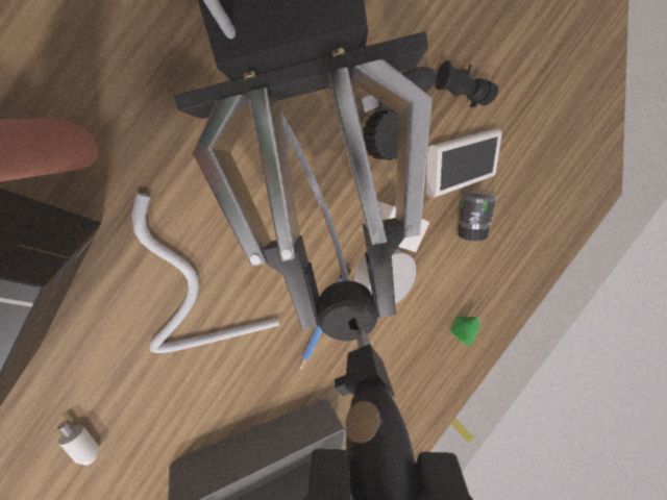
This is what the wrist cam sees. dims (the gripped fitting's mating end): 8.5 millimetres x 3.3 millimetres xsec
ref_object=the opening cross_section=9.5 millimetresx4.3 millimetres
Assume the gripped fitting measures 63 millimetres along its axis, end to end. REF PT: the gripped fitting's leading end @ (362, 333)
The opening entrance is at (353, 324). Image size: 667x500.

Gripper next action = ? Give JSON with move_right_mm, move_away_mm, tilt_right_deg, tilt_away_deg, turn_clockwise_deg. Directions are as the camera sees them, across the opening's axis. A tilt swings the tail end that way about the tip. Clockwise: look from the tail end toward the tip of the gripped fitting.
{"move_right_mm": -3.5, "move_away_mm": 6.5, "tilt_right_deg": 1, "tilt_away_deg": 5, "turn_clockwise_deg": 15}
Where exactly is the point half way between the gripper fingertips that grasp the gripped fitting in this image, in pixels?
(380, 466)
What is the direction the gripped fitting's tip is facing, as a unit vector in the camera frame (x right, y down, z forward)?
[-0.01, -0.49, 0.87]
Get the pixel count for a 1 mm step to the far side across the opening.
1.4
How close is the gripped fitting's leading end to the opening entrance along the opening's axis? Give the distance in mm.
11 mm
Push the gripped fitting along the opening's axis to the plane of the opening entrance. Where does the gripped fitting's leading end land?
(359, 315)
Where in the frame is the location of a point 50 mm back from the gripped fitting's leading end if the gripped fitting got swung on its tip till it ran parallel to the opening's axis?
(386, 480)
